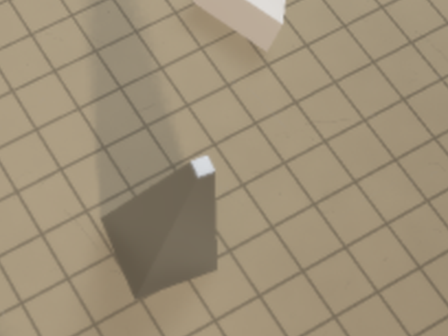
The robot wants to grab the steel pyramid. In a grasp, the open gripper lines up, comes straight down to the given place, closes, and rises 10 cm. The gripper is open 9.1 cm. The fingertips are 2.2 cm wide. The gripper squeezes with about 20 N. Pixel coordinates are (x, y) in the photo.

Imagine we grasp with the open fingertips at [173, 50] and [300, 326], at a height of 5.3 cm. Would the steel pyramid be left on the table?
No
